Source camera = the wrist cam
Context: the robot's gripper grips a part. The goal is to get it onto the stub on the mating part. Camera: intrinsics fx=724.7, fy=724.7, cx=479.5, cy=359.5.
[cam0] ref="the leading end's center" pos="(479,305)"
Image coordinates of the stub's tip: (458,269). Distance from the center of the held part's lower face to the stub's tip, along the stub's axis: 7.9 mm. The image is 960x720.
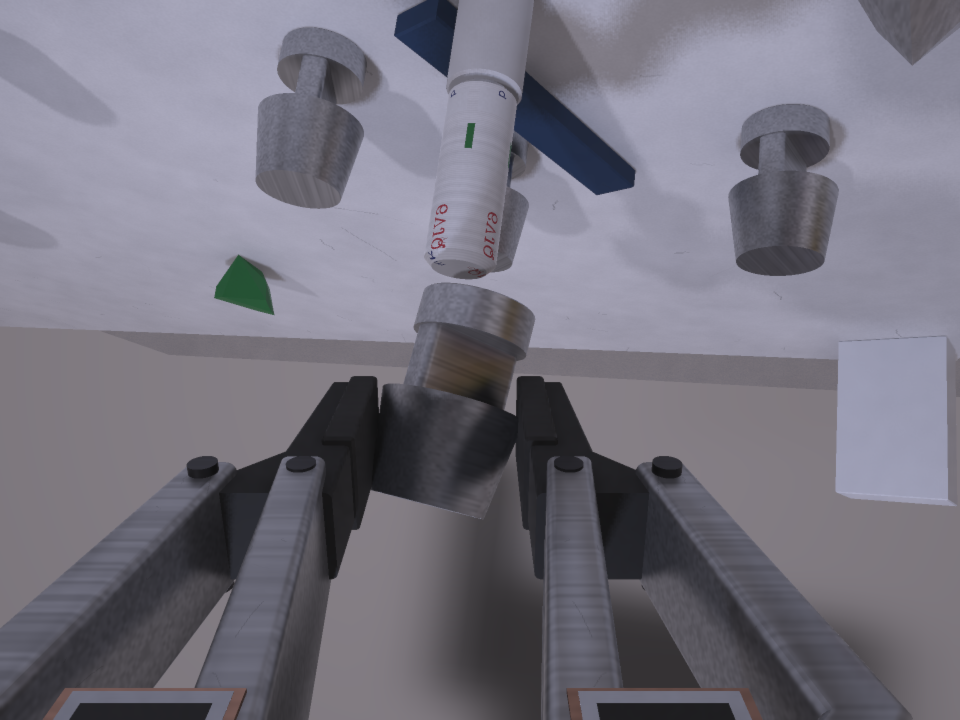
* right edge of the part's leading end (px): (535,319)
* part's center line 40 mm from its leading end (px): (431,488)
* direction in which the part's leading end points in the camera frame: [0.25, -0.95, 0.21]
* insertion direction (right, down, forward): [0.13, -0.97, 0.21]
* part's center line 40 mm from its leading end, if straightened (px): (454,492)
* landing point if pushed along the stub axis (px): (484,270)
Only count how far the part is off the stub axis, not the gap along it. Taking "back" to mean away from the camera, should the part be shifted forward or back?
back
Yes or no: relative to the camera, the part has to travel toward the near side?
No
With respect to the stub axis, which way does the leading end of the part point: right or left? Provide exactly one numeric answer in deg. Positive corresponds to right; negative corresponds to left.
7
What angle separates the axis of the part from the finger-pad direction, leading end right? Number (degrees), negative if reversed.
14
